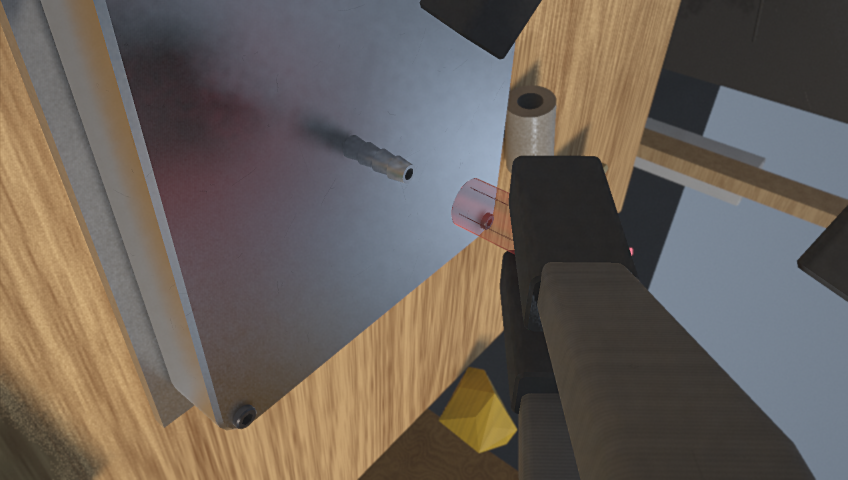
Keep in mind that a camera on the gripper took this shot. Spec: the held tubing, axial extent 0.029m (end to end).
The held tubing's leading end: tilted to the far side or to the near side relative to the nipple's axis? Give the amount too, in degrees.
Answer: 0°
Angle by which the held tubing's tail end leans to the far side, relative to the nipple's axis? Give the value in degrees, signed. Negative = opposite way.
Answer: 0
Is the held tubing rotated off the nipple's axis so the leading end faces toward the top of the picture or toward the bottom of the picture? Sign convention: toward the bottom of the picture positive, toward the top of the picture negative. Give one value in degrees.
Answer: 0
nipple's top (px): (409, 174)
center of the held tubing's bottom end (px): (465, 201)
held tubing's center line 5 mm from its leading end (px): (489, 212)
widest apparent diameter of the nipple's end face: 20 px
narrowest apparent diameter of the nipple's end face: 11 px
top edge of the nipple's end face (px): (413, 165)
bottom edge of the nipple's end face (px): (404, 183)
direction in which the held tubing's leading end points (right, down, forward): [-0.78, -0.42, 0.47]
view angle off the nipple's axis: 58°
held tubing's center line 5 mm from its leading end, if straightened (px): (489, 212)
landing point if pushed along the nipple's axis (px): (409, 174)
